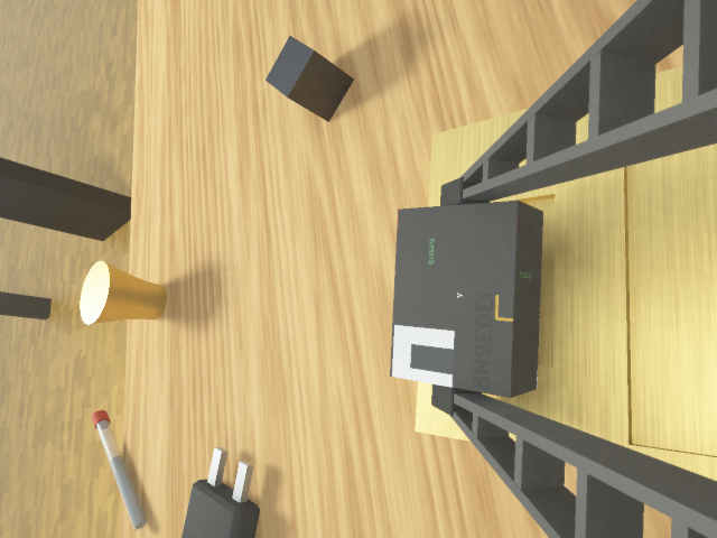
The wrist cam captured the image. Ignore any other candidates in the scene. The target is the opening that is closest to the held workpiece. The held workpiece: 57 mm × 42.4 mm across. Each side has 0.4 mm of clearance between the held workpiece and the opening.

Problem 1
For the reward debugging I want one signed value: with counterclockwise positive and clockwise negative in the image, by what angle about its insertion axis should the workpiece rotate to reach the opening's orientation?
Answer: 4°
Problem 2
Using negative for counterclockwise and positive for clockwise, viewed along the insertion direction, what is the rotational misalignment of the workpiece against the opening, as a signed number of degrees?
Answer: +4°
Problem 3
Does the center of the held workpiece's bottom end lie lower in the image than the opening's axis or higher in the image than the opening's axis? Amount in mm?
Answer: 6.9 mm lower
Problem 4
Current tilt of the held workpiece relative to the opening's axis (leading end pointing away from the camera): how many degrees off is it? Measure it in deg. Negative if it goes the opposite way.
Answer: 4
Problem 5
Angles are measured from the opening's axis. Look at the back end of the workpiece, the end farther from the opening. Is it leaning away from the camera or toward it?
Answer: Toward it
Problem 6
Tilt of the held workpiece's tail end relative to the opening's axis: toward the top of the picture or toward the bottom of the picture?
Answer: Down
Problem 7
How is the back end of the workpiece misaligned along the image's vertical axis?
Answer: Tilted down
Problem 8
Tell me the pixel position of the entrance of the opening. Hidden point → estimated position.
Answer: (492, 280)
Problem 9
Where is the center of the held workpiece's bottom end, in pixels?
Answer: (479, 296)
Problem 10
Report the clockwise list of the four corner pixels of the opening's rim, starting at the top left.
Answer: (444, 211), (554, 193), (553, 367), (436, 359)
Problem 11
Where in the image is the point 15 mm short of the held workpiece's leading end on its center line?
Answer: (458, 295)
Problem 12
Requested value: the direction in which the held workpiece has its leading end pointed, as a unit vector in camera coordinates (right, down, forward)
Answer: [0.63, 0.06, 0.78]
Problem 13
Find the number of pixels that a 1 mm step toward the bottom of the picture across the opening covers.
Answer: 2.8
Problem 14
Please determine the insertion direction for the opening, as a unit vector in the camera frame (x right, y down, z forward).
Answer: [0.65, 0.20, 0.74]
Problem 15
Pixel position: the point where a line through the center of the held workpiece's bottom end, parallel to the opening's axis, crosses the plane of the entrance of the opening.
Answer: (487, 299)
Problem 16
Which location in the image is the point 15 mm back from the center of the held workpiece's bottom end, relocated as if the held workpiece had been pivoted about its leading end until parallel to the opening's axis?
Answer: (457, 289)
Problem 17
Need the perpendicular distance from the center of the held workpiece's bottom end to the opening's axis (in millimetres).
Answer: 6.9
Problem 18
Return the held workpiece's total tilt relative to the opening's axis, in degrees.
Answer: 8
